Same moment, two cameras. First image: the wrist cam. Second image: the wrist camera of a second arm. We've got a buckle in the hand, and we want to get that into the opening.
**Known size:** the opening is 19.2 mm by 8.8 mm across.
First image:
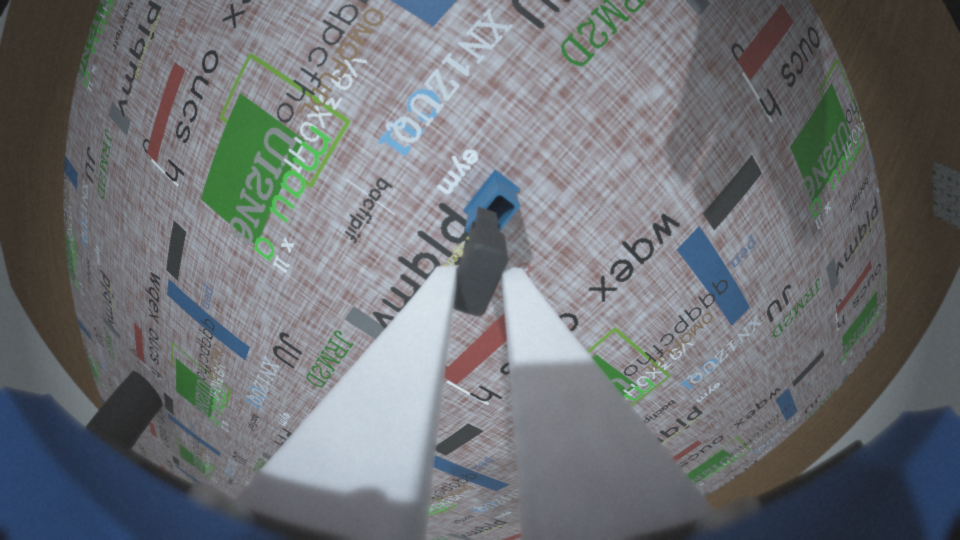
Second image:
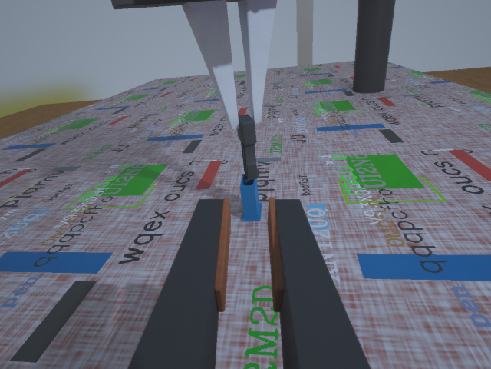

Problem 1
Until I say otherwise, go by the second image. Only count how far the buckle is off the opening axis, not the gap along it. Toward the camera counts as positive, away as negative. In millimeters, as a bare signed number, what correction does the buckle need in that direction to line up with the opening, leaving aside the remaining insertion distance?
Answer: 6

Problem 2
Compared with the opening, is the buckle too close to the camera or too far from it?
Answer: Too far

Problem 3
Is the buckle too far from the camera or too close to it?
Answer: Too far from the camera, by 6 mm.

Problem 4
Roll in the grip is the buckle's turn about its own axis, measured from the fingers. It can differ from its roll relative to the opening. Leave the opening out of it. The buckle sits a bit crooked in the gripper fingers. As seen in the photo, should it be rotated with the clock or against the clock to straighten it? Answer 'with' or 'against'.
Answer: against

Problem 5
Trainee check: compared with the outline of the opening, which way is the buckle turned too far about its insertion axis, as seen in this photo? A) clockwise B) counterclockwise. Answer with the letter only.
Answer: B

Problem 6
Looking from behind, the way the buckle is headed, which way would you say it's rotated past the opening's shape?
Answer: Counterclockwise.

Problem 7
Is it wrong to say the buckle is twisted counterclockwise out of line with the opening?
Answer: No

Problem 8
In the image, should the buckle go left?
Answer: Yes

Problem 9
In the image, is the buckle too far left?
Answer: No
